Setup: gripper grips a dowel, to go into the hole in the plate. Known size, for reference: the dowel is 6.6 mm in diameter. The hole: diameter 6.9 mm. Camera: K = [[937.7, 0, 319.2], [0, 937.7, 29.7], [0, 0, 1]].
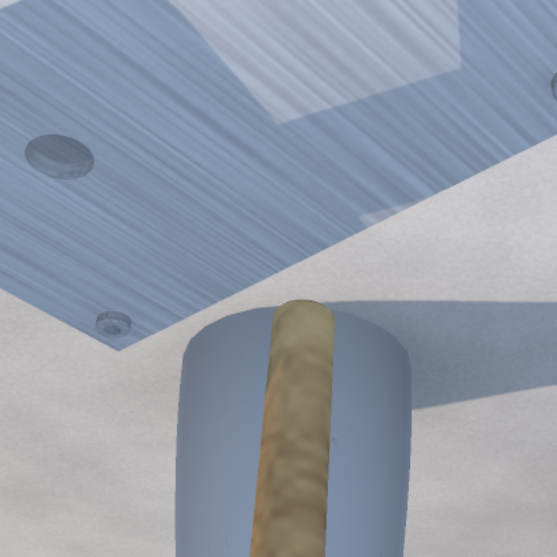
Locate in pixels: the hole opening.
x=59, y=157

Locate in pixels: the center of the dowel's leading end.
x=304, y=314

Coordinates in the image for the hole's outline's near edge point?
x=59, y=134

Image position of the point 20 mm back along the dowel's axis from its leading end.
x=290, y=512

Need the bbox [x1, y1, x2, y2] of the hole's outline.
[24, 134, 94, 179]

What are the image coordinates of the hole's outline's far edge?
x=59, y=179

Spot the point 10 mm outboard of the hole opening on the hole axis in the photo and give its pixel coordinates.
x=34, y=241

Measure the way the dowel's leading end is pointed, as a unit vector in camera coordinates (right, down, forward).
[0.05, -0.66, 0.75]

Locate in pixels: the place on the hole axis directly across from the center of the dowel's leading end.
x=43, y=212

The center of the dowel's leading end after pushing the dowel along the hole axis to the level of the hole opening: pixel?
x=306, y=260

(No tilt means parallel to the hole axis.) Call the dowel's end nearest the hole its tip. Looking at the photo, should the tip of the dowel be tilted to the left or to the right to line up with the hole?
To the left.

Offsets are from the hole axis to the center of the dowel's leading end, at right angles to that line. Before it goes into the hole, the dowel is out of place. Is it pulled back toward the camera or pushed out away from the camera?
Pushed out
